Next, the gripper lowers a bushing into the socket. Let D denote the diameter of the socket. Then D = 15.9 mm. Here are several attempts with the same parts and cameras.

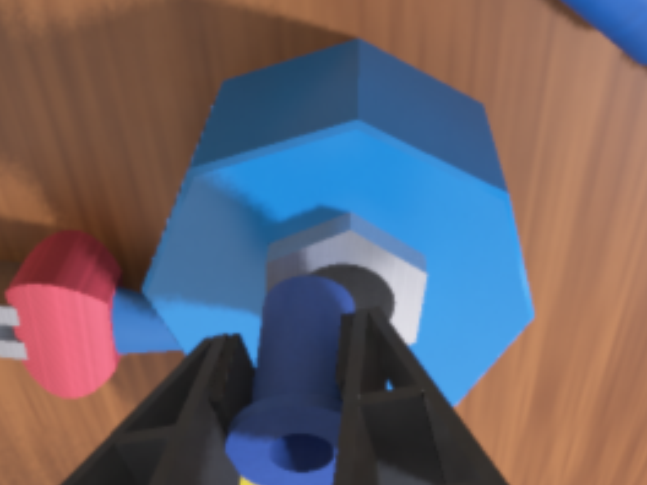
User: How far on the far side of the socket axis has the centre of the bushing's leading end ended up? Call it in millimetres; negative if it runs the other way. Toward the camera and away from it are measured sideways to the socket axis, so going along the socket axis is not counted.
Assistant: 1.2
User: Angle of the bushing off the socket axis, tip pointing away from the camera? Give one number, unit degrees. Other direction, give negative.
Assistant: -3

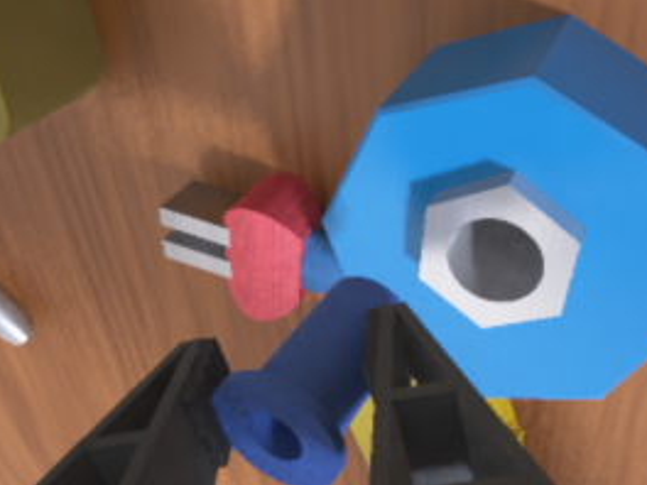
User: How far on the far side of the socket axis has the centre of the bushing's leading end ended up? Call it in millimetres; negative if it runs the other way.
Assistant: 9.1
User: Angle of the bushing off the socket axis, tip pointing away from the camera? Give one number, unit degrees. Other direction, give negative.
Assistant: -3

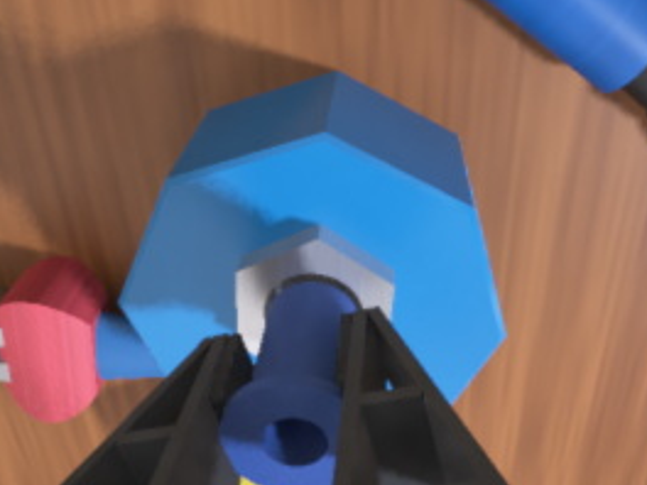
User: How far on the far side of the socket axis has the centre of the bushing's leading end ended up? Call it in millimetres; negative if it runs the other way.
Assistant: 0.0
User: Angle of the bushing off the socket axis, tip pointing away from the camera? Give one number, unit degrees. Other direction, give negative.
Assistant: 0

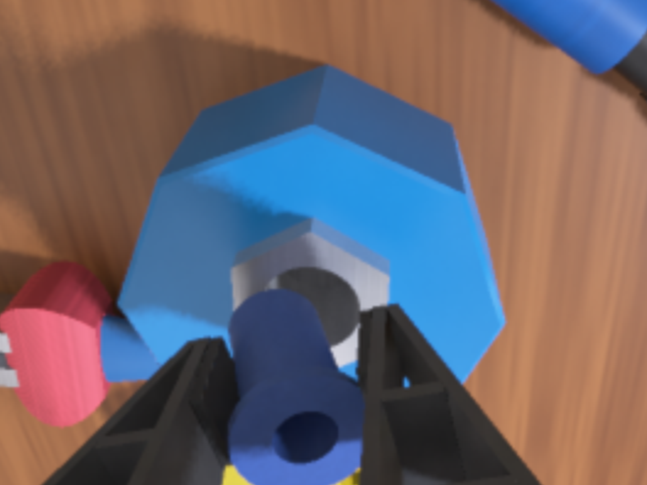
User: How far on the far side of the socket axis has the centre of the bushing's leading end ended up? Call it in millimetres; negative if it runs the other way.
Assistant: 3.3
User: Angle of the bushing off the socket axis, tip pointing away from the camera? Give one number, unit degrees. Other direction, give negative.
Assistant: 7

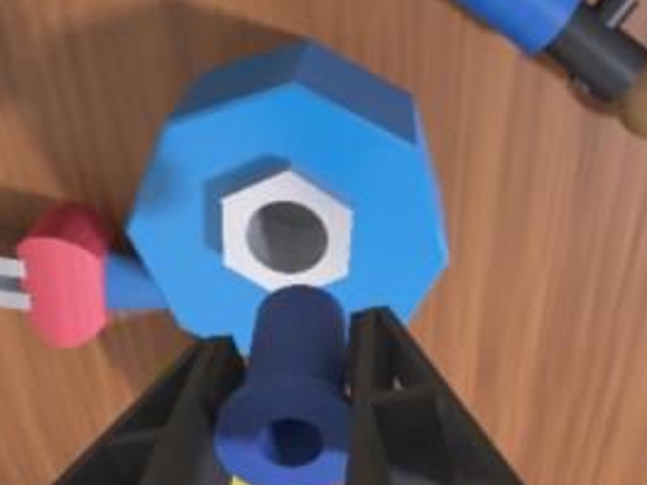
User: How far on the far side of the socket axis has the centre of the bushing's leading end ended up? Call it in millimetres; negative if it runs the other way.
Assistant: -2.3
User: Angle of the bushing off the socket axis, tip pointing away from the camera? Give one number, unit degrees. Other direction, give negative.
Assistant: 1
